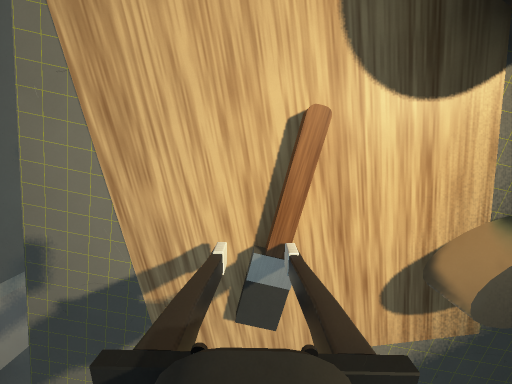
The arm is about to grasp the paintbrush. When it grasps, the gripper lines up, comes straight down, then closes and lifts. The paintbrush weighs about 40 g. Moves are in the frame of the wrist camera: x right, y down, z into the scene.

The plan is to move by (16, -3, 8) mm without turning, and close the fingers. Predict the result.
It's held firmly, and lifts cleanly.

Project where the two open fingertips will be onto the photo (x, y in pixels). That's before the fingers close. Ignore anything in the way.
(247, 245) and (301, 246)
